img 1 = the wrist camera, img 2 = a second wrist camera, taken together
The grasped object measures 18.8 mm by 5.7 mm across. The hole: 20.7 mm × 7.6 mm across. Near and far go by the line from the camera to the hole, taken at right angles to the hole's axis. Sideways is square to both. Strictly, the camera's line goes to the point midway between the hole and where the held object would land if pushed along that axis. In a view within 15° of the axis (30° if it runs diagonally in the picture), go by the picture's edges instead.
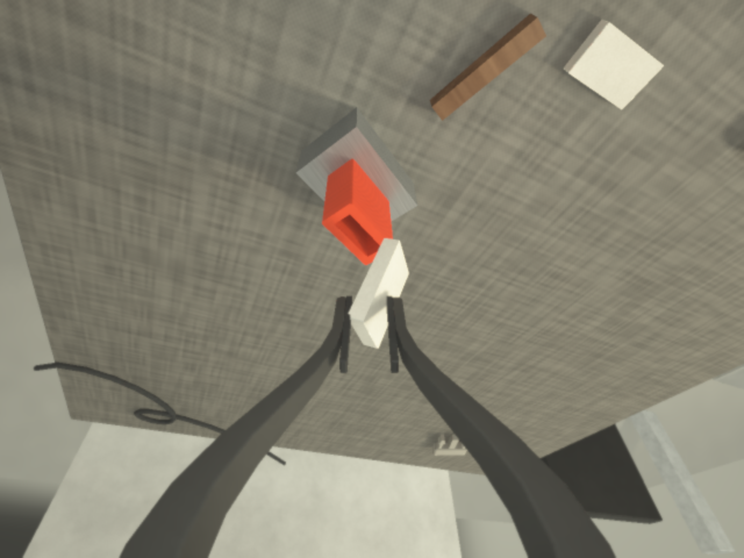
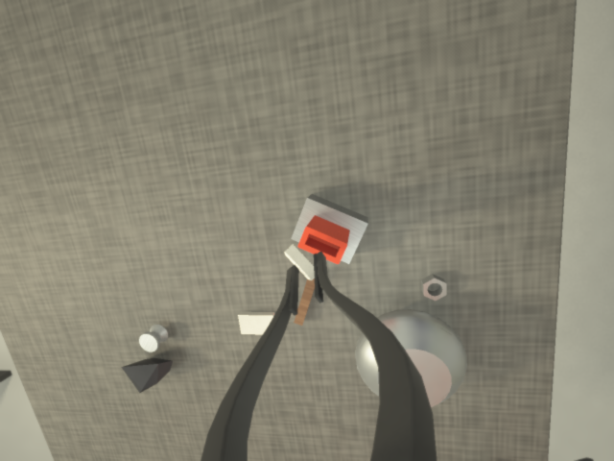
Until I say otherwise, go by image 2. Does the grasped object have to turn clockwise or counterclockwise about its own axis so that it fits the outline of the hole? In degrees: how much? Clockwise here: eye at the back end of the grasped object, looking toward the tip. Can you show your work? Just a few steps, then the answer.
Across its tip, its midline runs from (289, 252) to (311, 275)
Matched to the hole, that would run from (285, 257) to (315, 270)
So it's rolled about 24° clockwise
Answer: counterclockwise, 24°

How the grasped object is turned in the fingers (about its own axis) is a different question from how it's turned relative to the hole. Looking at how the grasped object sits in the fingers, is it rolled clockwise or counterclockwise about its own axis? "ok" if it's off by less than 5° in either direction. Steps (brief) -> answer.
Across its tip, its midline runs from (289, 252) to (311, 275)
Square in the fingers, that would run from (292, 249) to (307, 278)
So it's rolled about 16° counterclockwise
Answer: counterclockwise

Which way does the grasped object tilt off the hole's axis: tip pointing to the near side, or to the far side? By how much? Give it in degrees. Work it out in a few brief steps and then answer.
Tip at (300, 263)
30 mm back along its center line: (301, 262)
If it were straight, that would be at (287, 286)
The difference has a component of 24.8 px to the near side
At about 1.85 px/mm, that's 24.8 / 1.85 = 13.4 mm
Its back end leans asin(13.4 / 30) = 27° that way, so its tip points to the far side
Answer: far side, 27°

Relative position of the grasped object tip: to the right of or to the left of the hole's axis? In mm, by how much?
left, 6.9 mm

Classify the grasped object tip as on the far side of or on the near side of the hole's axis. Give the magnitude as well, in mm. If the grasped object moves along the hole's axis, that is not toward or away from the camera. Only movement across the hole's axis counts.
far side, 11.9 mm

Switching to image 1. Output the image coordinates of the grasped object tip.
(397, 255)

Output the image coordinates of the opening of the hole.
(359, 236)

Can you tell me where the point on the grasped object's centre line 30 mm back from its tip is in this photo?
(365, 327)

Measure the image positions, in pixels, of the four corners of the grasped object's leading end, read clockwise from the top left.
(384, 237), (399, 239), (409, 272), (395, 270)

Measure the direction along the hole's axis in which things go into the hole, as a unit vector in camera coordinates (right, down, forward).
[-0.02, -0.71, 0.70]

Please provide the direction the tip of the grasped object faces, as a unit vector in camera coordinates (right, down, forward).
[0.37, -0.79, 0.48]

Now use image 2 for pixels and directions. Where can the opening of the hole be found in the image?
(322, 245)

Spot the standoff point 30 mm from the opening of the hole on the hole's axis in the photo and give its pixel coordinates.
(314, 263)

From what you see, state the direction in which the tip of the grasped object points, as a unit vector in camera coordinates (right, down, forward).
[-0.05, 0.15, 0.99]

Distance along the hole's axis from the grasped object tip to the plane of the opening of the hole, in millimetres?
12.1 mm

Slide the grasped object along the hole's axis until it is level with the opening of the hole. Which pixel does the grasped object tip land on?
(304, 256)

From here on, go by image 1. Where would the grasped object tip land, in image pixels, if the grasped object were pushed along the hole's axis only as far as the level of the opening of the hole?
(395, 234)
